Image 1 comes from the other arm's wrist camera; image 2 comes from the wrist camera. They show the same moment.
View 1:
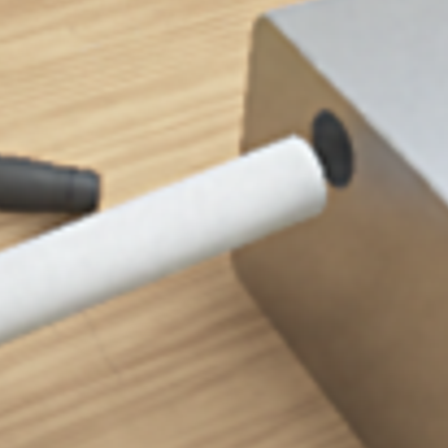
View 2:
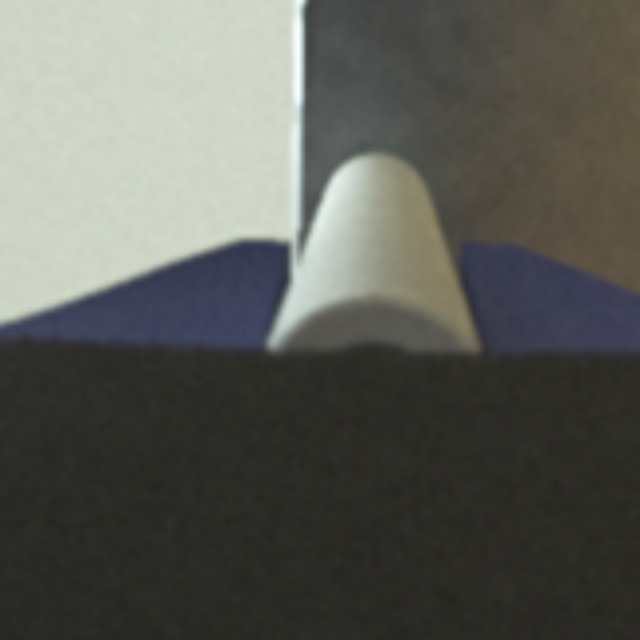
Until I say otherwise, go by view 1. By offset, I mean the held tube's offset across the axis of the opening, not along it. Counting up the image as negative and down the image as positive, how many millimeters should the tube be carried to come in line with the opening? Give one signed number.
-3.1 mm
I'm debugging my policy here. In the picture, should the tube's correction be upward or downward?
Upward
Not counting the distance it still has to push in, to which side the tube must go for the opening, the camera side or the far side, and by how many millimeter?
To the far side, 3.1 mm.
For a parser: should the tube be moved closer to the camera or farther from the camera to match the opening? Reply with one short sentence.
It should be moved farther from the camera.
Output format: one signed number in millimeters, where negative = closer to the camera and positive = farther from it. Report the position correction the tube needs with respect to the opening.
3.1
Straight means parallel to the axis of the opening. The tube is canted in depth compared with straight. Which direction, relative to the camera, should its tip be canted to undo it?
Away from the camera
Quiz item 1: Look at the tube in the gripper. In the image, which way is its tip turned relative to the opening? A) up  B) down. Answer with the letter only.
A
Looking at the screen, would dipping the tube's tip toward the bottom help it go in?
Yes
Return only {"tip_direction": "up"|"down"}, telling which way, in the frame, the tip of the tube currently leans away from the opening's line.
{"tip_direction": "up"}
